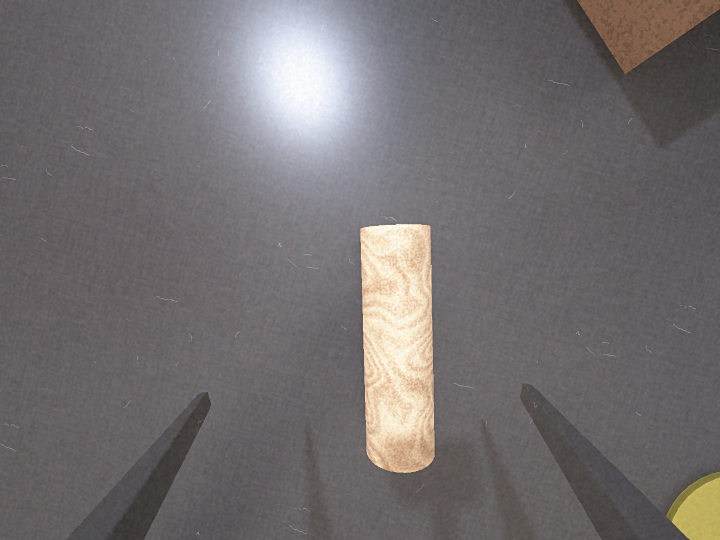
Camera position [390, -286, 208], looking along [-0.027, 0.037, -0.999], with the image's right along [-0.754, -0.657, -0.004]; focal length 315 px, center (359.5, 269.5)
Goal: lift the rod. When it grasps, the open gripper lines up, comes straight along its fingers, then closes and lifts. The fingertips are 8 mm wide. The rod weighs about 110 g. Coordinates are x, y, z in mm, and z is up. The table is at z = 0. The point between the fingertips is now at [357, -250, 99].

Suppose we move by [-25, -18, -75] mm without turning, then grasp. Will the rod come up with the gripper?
Yes
